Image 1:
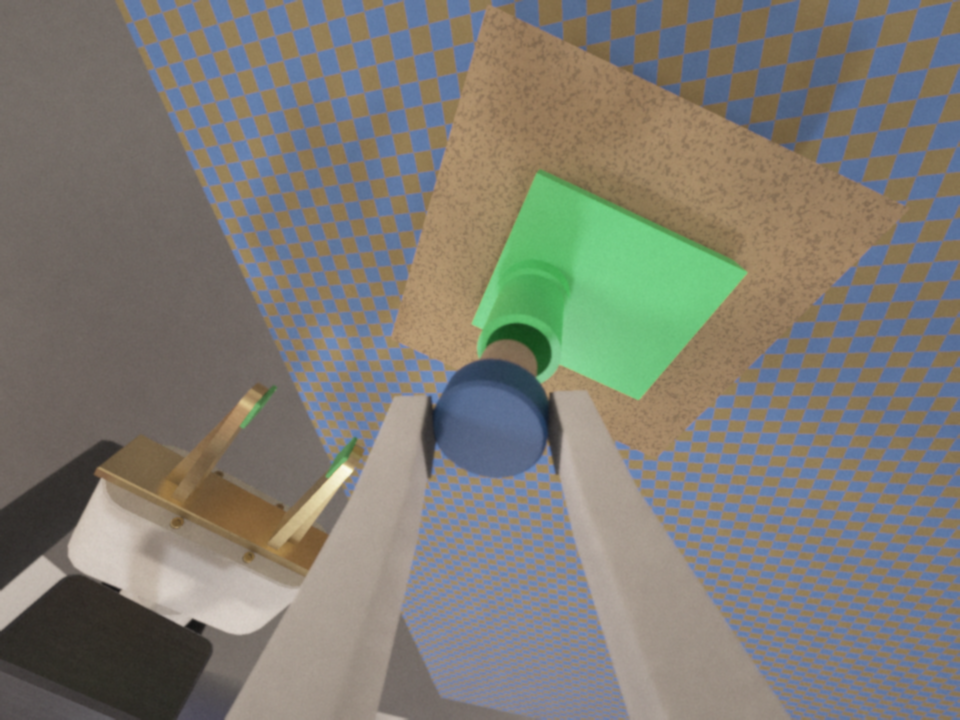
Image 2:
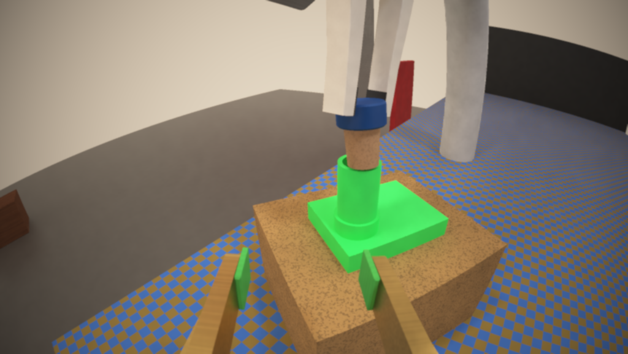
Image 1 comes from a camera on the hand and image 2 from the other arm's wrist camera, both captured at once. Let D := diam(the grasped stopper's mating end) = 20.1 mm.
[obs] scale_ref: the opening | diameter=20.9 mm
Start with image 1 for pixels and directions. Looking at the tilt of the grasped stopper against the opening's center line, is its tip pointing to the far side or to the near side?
far side
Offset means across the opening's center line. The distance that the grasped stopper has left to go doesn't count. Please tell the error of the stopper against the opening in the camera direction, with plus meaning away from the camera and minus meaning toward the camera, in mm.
+5 mm
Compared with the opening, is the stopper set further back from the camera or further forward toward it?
Further back
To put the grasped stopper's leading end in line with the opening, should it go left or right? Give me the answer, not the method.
right
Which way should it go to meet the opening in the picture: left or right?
Right
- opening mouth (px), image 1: [518, 352]
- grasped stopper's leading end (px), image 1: [508, 366]
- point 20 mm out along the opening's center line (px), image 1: [509, 390]
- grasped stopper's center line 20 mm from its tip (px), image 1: [497, 399]
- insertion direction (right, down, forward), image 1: [0.21, -0.52, 0.83]
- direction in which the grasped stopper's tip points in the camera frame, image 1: [0.20, -0.43, 0.88]
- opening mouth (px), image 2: [359, 161]
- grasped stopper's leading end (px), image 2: [363, 163]
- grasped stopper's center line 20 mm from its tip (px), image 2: [361, 129]
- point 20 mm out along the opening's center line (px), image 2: [360, 129]
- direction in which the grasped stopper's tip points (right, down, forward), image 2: [0.09, 0.92, 0.39]
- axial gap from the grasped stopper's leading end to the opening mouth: 1 mm
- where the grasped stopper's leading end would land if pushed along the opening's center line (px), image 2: [363, 165]
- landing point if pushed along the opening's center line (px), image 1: [508, 364]
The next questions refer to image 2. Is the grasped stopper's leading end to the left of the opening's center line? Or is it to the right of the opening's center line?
right
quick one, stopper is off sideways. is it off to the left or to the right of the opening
to the right
